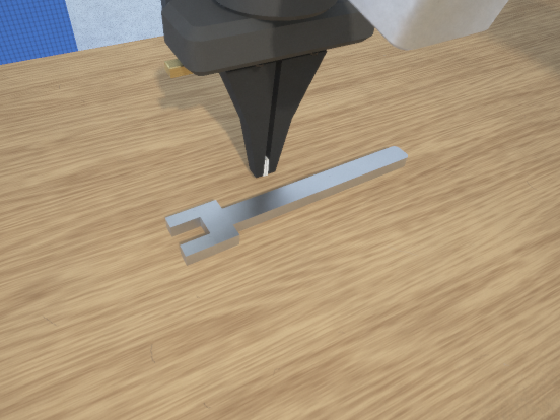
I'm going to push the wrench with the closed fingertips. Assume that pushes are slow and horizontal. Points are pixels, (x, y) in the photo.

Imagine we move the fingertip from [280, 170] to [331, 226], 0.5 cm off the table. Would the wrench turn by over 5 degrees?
Yes.
